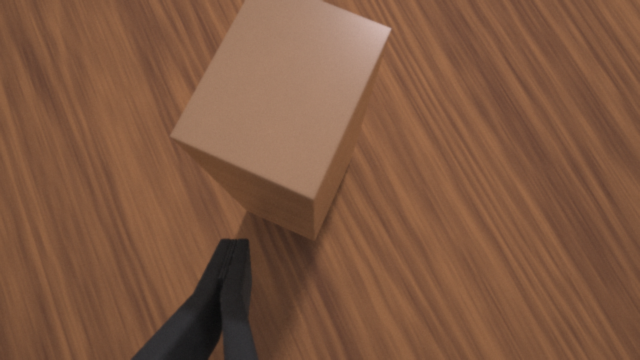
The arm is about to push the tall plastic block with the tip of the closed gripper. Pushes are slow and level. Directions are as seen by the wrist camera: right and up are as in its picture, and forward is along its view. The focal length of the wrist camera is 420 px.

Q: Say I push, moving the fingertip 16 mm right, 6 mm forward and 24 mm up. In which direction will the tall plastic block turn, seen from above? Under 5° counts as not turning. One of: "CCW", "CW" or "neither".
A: neither

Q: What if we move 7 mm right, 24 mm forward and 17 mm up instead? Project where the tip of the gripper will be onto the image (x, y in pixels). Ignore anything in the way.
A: [266, 209]

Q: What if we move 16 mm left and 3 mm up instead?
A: [190, 252]

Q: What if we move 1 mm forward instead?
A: [236, 261]

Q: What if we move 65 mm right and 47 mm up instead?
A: [423, 127]
